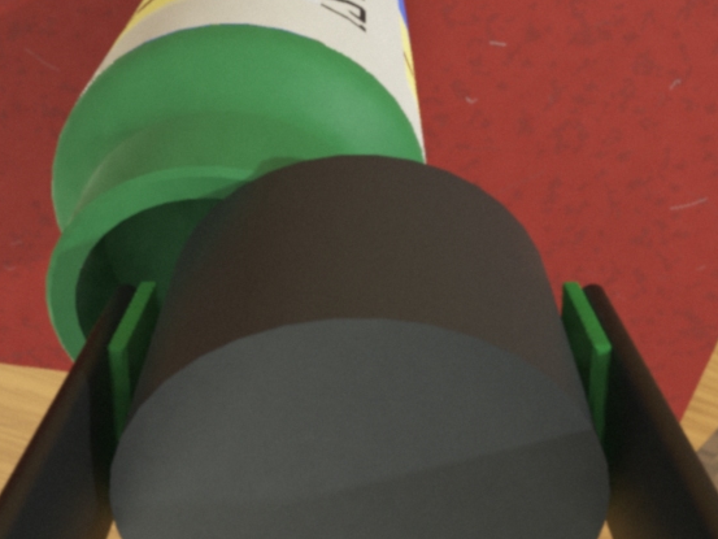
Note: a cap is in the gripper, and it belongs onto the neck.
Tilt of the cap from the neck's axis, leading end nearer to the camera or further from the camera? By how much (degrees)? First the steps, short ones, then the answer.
If it were straight, the cap would be seen about 43° from end-on
It's seen about 43° from end-on
Its rear end leans 43 - 43 = 0°
Final answer: 0°
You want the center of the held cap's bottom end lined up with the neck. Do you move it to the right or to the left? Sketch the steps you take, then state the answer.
Leading end at (359, 315), neck at (216, 314)
Gap along the axis ≈ 0.4 mm
Pushed straight on, it lands at (359, 314)
Its miss has a component of 142.1 px to the right
Scale that way ≈ 7.17 px/mm
Offset = 142.1 / 7.17 = 19.8 mm
Final answer: left
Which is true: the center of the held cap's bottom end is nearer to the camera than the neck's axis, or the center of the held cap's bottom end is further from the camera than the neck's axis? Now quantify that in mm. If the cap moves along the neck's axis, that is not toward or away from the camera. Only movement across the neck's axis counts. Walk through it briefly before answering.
Leading end at (359, 315), neck at (216, 314)
Gap along the axis ≈ 0.4 mm
Pushed straight on, it lands at (359, 314)
Its miss has a component of 14.0 px nearer to the camera
Scale that way ≈ 5.52 px/mm
Offset = 14.0 / 5.52 = 2.5 mm
Final answer: 2.5 mm nearer
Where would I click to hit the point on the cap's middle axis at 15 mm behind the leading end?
(359, 403)
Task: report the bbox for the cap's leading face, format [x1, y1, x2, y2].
[169, 154, 549, 449]
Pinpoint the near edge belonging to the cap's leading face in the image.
(385, 154)
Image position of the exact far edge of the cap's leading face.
(338, 449)
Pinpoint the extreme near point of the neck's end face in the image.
(225, 177)
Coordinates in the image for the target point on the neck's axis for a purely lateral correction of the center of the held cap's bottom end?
(216, 316)
